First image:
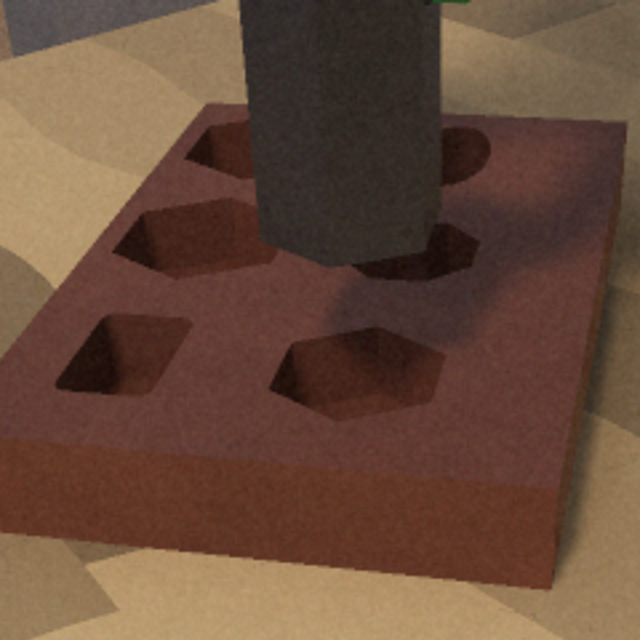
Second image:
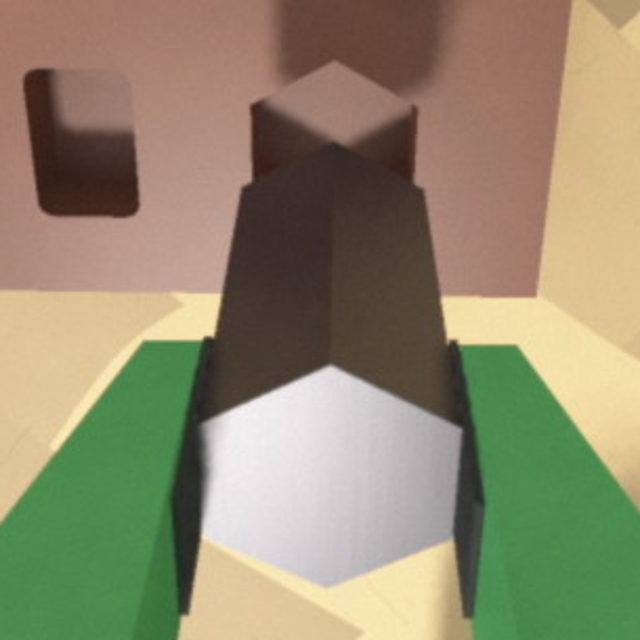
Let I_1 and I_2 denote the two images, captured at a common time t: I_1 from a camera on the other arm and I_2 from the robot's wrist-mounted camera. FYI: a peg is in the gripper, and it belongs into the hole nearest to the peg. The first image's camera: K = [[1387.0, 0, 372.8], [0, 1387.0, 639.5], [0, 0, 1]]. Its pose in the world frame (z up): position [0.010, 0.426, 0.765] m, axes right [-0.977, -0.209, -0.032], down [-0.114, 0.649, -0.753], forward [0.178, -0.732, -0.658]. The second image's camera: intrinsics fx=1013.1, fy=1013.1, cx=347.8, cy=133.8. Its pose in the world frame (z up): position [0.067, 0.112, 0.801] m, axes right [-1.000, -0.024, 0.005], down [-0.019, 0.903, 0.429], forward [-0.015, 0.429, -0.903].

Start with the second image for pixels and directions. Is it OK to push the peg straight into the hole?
Yes. It's lined up and straight, so guide it straight in.
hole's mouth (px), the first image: (358, 371)
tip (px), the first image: (351, 225)
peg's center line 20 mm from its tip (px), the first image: (346, 113)
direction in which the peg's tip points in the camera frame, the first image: [0.03, 0.75, 0.66]
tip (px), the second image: (332, 233)
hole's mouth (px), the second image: (333, 149)
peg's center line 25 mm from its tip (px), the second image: (330, 325)
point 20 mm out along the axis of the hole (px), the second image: (332, 201)
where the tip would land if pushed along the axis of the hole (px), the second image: (333, 151)
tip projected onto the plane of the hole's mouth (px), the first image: (358, 372)
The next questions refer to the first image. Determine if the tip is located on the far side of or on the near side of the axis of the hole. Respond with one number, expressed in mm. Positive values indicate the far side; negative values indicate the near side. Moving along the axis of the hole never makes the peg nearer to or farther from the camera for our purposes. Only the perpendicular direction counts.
-0.4
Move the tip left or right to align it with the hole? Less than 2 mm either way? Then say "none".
none
